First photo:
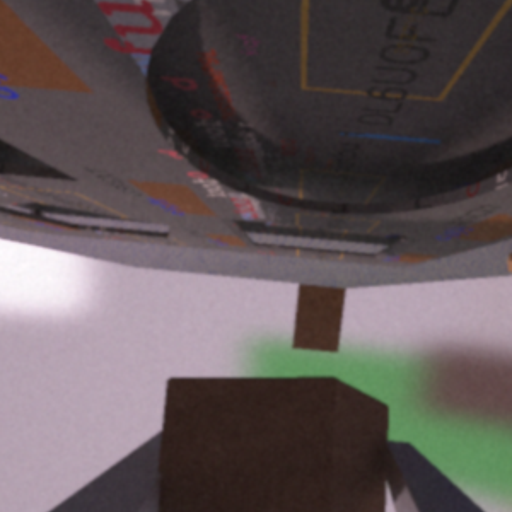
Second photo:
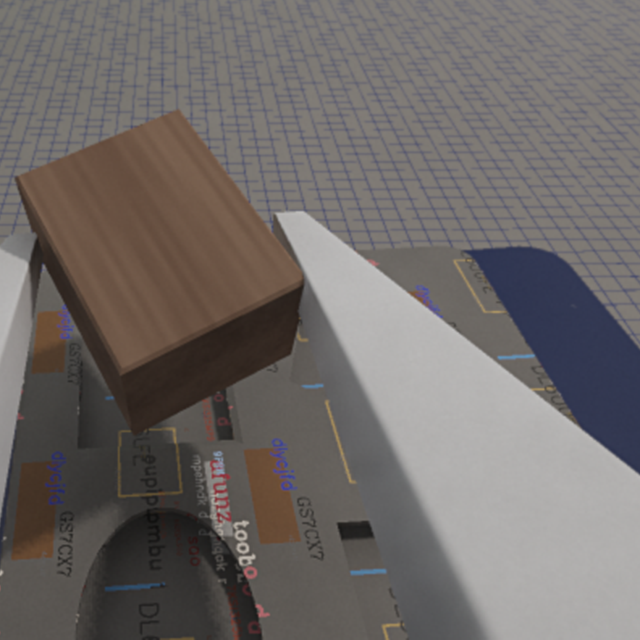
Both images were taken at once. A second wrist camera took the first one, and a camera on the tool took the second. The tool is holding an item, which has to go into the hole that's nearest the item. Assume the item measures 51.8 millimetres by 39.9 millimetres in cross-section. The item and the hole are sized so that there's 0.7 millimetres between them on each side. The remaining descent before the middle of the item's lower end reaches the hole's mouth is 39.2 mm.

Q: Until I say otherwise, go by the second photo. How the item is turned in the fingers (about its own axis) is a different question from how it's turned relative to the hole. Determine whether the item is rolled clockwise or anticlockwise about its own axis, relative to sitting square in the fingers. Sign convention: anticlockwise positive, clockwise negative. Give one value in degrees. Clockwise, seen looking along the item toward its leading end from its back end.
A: +24
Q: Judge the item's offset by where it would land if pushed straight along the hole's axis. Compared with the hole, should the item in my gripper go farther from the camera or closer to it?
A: It should go farther from the camera.
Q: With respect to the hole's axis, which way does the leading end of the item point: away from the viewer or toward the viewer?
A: Away
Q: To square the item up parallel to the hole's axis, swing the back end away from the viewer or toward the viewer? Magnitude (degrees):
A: Away, 19 degrees
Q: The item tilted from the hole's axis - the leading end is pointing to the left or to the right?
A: Right
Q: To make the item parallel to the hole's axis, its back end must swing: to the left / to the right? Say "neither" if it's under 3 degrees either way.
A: neither
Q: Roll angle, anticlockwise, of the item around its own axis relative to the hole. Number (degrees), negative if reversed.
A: +24
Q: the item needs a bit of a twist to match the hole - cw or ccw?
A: cw
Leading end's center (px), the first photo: (292, 392)
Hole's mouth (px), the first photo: (316, 243)
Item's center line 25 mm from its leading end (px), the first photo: (286, 490)
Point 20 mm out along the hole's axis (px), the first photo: (309, 316)
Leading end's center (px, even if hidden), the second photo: (160, 305)
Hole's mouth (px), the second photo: (151, 367)
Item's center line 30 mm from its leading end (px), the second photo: (153, 234)
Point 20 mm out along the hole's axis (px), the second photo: (148, 316)
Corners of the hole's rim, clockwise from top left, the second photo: (82, 309), (211, 302), (234, 437), (76, 447)
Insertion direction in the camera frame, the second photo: [0.02, 0.79, 0.62]
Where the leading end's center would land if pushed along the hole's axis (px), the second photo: (163, 412)
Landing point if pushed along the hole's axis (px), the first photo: (309, 234)
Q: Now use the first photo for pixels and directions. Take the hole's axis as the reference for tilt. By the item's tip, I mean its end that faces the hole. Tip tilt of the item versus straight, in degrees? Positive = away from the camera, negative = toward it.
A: +19°
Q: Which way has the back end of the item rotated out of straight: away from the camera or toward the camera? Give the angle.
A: Toward the camera, 19°
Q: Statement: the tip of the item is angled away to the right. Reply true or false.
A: false
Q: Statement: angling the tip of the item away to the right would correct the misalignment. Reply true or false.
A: true
